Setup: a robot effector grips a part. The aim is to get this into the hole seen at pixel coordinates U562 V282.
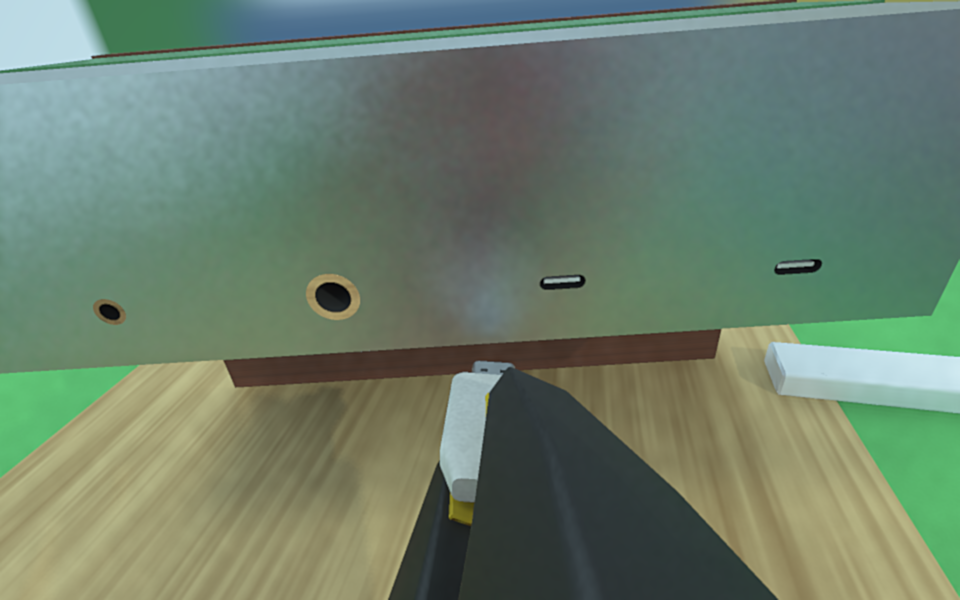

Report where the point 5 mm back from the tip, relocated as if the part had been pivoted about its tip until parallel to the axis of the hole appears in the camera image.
(494,384)

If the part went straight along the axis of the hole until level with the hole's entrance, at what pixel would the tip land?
(492,347)

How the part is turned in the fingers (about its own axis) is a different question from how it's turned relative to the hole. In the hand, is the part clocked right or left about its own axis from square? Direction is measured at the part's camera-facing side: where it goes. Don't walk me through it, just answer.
Left

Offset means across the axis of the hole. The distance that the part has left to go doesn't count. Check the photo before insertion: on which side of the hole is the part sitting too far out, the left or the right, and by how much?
The left, 15.7 mm

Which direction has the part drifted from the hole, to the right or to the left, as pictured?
It has drifted to the left.

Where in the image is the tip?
(493,367)

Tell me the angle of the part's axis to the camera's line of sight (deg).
31.7 deg

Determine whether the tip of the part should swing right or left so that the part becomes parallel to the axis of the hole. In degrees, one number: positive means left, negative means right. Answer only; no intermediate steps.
1.8

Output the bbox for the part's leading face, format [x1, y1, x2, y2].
[472, 360, 515, 373]

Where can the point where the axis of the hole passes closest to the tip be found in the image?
(568,299)

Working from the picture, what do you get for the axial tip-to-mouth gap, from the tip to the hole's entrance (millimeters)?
6.3 mm

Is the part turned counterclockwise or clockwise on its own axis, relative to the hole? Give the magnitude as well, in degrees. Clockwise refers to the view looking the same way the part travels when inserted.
Clockwise, 6.9 deg

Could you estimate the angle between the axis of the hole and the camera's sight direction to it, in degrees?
30.5 deg

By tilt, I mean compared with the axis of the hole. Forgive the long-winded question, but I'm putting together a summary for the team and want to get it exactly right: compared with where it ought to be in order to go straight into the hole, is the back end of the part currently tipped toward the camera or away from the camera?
Toward

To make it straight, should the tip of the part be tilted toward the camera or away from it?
The tip should be tilted 7.7° toward the camera.

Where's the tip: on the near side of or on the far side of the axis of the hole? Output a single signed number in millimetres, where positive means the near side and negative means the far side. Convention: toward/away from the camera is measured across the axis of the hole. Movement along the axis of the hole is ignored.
-12.5
